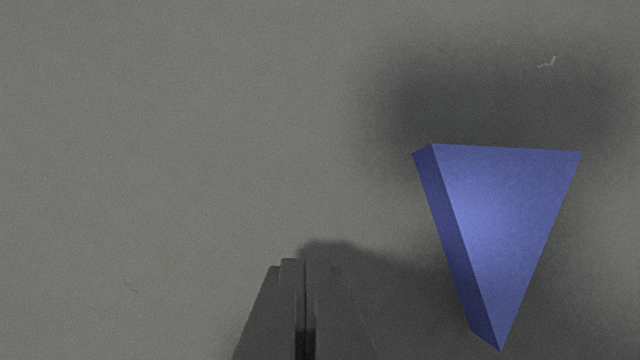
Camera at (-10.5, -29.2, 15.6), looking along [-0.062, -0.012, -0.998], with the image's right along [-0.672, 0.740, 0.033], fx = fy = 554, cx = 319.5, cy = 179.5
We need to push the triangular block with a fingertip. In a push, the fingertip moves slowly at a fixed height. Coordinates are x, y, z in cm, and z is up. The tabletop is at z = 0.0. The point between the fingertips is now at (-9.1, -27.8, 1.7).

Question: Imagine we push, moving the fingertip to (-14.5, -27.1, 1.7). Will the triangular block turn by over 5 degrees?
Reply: Yes

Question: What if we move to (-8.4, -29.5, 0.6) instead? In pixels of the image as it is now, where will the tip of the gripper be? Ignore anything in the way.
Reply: (240, 260)
